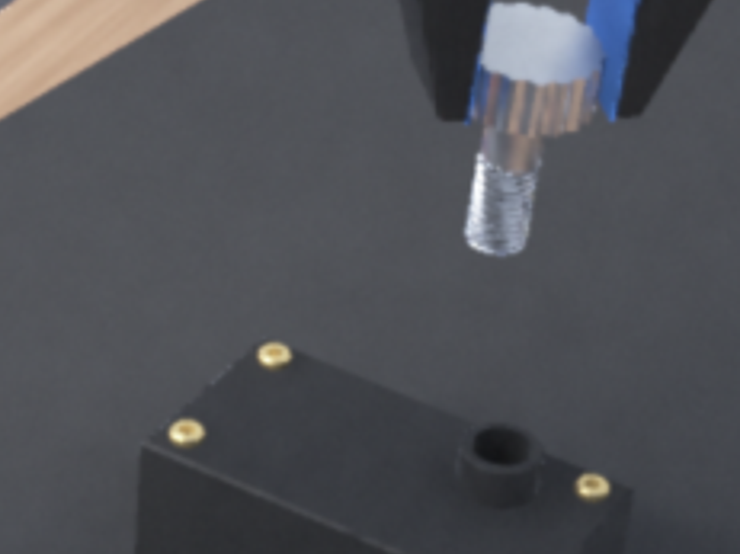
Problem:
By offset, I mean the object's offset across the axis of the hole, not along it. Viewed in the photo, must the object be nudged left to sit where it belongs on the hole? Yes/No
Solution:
No

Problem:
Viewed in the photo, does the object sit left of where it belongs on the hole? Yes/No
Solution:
Yes

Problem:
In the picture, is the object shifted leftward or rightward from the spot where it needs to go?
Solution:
It's shifted leftward.

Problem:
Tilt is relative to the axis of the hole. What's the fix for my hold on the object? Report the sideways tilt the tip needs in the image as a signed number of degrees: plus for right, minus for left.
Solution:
2°

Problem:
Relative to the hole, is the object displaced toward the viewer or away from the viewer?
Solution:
Away from the viewer

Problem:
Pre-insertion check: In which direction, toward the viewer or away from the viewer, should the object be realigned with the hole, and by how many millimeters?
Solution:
Toward the viewer, 14.0 mm

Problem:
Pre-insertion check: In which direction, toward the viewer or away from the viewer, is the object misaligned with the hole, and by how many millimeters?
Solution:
Away from the viewer, 14.0 mm
